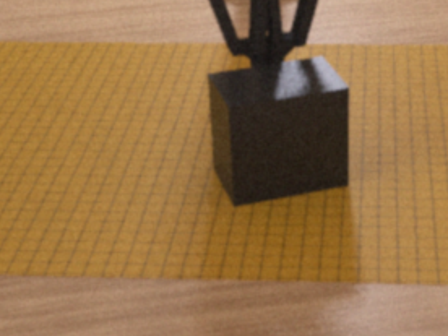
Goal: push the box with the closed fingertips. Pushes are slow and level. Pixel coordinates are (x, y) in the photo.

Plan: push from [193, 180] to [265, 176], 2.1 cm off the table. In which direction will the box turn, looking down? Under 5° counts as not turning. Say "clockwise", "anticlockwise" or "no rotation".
anticlockwise
